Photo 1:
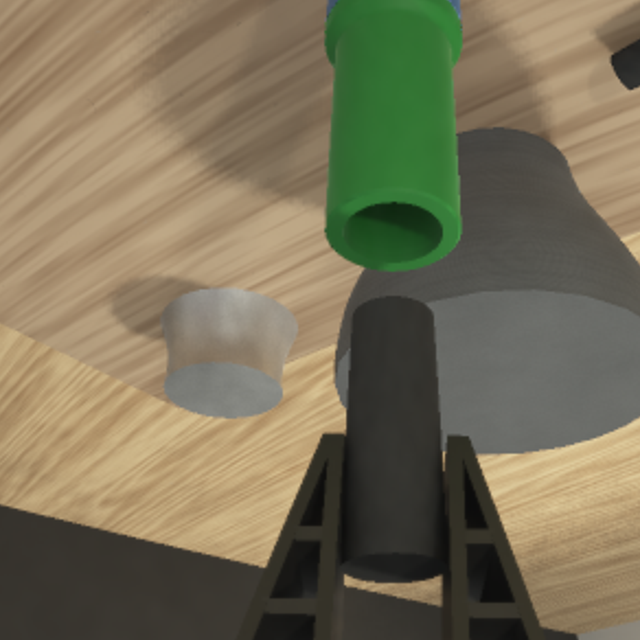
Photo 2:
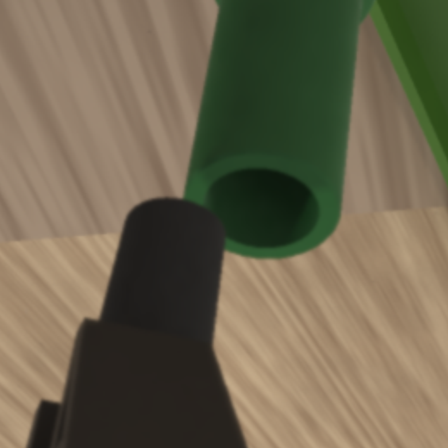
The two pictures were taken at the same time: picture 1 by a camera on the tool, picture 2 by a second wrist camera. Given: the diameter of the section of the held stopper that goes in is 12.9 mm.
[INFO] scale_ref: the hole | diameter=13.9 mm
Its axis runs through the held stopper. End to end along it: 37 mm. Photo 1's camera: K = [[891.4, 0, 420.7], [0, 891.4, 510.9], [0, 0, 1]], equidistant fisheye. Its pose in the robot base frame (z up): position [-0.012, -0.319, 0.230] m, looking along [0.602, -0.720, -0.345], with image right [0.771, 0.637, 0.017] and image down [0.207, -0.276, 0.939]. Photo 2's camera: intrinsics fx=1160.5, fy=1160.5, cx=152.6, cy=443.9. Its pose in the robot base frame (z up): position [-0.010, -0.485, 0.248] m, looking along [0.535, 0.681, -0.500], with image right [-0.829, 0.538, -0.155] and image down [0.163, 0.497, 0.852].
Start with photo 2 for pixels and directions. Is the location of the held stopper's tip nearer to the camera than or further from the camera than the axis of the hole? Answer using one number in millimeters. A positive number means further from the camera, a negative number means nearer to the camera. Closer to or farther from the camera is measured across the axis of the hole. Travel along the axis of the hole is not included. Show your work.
Photo 2: tip at (174, 232), hole at (261, 209)
Photo 1: tip at (393, 318), hole at (393, 233)
Let g be the gap along the axis, d the offset away from photo 2's camera, and s the offset to the right in photo 2
s ≈ -9.5 mm
In photo 2 it looks 3.8 mm out along the axis: 0.74 g + 0.67 d + 0.03 s = 3.8
In photo 1 it looks 0.0 mm across the axis (right is positive): 0.96 d - 0.27 s = 0.0
Solving: g = 7.9 mm, d = -2.7 mm
So: -2.7

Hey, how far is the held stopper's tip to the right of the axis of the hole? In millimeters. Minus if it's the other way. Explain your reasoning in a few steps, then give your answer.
Tip at (174, 232), hole at (261, 209)
Gap along the axis ≈ 7.9 mm
Pushed straight in, it lands at (184, 181)
Its miss has a component of 80.1 px to the left
Scale that way ≈ 8.45 px/mm
Offset = 80.1 / 8.45 = 9.5 mm
So: -9.5
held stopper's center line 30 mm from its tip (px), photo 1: (393, 515)
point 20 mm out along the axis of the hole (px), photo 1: (393, 356)
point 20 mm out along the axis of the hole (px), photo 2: (241, 345)
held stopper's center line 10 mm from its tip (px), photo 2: (161, 302)
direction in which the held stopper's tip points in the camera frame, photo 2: [0.15, -0.85, 0.50]
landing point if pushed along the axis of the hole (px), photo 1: (392, 274)
